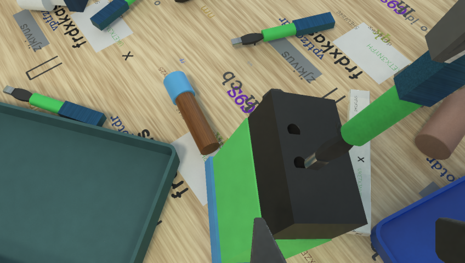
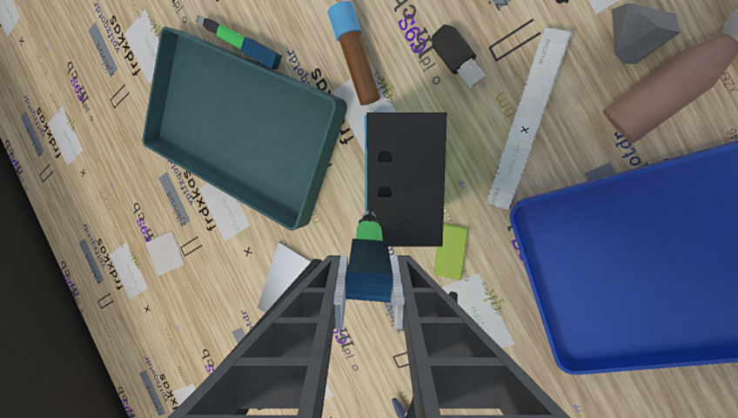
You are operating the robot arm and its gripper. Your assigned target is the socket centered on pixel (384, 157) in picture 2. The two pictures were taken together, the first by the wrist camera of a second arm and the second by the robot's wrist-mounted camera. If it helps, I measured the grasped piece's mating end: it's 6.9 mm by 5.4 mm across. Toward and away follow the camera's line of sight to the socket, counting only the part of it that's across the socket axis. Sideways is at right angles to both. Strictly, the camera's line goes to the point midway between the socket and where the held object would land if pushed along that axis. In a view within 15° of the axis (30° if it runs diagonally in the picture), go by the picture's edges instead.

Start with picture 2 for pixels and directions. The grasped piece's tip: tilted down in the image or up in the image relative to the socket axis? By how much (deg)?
0.0°
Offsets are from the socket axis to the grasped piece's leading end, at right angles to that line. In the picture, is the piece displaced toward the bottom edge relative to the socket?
Yes
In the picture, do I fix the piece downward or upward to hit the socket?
Fix it upward in the picture.
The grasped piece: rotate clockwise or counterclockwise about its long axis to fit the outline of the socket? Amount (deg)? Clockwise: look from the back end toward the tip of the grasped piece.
counterclockwise, 4.7°
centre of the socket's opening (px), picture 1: (294, 130)
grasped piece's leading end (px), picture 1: (311, 165)
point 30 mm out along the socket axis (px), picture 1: (328, 98)
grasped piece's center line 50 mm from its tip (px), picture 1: (397, 102)
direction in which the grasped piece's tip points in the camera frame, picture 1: [-0.38, 0.46, 0.80]
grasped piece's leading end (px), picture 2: (368, 217)
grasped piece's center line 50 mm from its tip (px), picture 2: (368, 245)
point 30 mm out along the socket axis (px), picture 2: (387, 161)
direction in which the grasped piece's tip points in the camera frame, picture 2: [0.00, -0.18, 0.98]
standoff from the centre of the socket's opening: 18 mm
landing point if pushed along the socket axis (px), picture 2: (368, 210)
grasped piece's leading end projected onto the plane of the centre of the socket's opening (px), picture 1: (289, 181)
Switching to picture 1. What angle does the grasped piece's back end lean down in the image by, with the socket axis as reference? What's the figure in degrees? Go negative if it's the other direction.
+0.2
